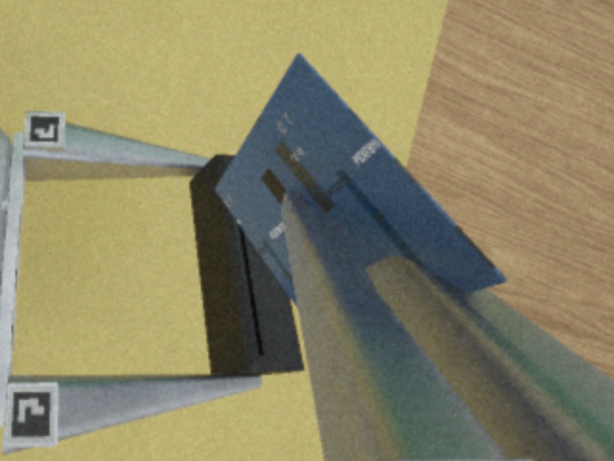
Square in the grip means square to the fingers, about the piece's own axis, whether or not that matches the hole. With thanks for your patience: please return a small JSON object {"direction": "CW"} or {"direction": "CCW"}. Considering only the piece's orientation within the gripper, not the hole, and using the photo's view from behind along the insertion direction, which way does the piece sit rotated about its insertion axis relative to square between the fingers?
{"direction": "CCW"}

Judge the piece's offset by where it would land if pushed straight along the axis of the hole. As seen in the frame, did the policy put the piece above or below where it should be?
Above

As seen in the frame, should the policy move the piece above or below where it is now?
Below

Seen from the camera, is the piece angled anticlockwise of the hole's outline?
Yes

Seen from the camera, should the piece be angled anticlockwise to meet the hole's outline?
No

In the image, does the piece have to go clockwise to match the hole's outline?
Yes.

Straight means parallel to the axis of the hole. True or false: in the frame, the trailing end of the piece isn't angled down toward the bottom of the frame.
True

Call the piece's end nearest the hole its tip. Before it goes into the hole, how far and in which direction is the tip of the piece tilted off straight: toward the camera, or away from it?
9° away from the camera

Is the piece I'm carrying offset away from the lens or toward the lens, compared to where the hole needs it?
It's offset toward the lens.
